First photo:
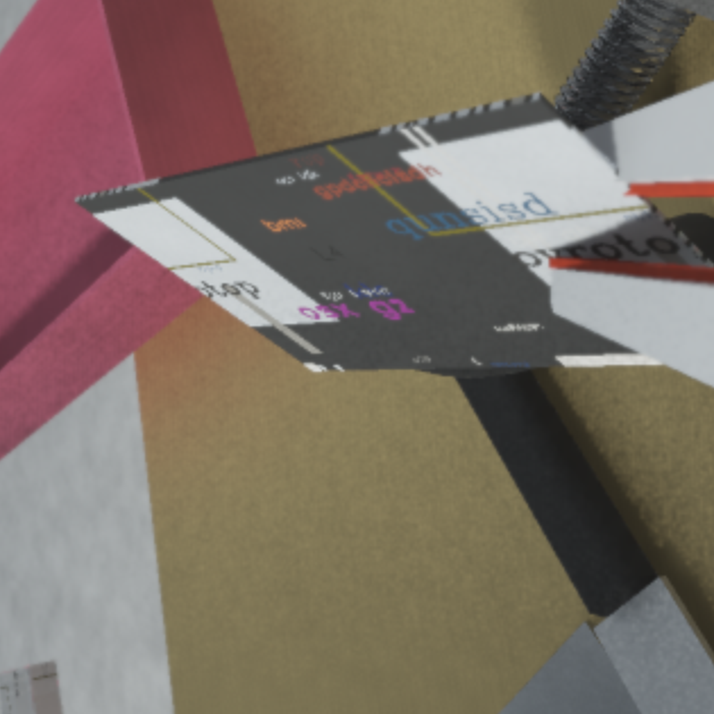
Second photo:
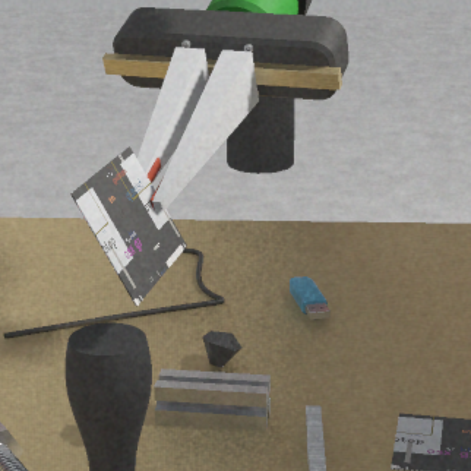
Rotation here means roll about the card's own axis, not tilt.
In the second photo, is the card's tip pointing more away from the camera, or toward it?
toward
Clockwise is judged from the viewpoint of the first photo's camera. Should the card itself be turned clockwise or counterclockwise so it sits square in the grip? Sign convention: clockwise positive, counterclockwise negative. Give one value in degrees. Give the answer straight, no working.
-30.5
